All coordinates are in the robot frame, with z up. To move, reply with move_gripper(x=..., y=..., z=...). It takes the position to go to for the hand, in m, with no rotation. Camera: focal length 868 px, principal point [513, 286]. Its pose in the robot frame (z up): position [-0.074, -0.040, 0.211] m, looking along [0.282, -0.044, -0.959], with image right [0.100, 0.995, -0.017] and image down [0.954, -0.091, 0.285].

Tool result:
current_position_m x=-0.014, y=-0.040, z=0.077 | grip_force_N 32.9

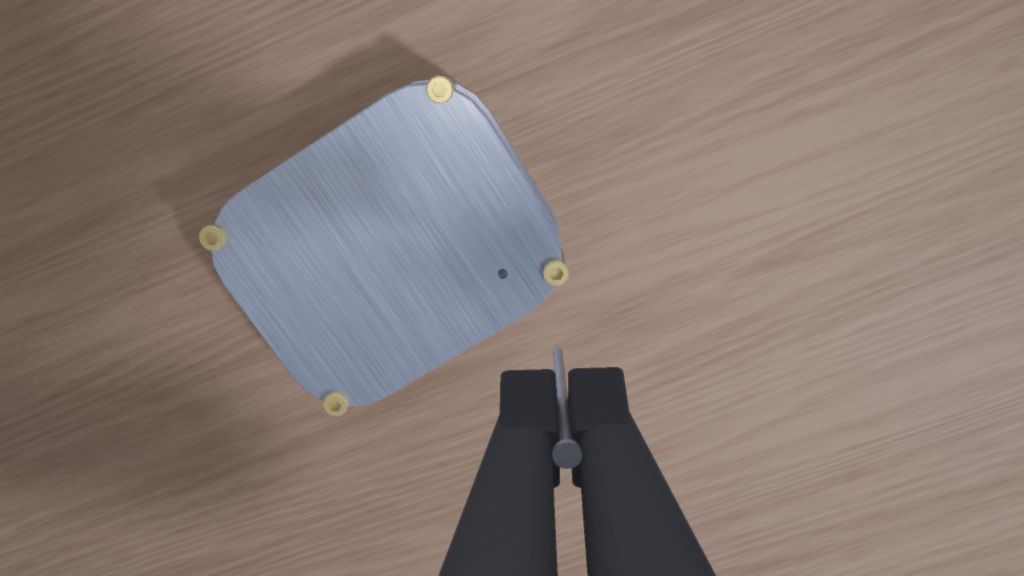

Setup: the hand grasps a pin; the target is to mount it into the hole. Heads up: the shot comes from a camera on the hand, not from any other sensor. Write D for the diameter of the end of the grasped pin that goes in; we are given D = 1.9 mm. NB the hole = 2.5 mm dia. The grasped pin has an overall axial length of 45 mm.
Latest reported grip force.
32.9 N
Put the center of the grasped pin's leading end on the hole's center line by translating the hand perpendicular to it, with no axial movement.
move_gripper(x=-0.018, y=-0.051, z=0.077)
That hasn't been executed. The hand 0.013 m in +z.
move_gripper(x=-0.014, y=-0.040, z=0.090)
